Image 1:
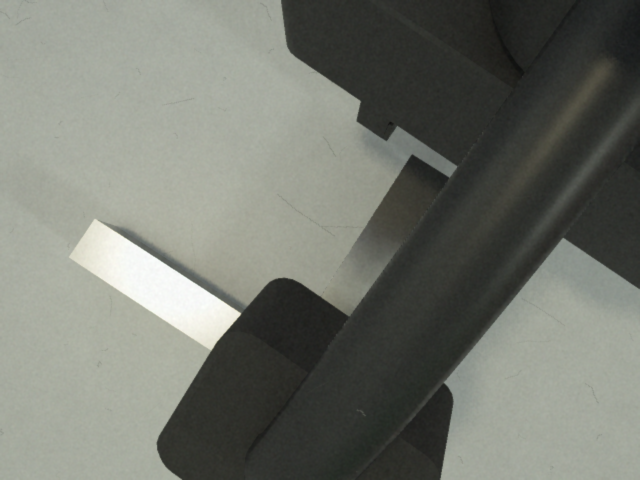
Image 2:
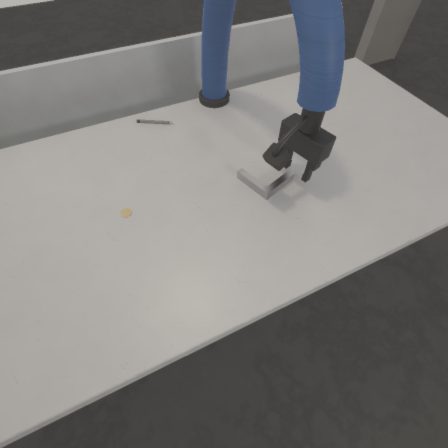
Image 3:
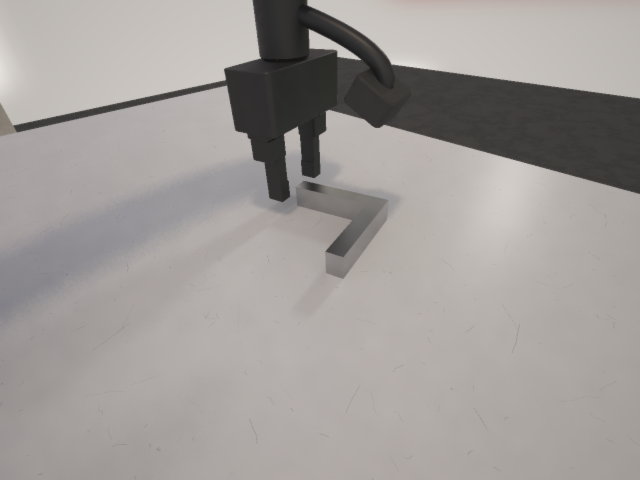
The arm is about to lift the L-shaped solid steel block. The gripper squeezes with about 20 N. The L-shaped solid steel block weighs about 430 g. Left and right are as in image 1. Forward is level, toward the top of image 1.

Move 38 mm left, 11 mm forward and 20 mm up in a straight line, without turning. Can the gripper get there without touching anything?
Yes.
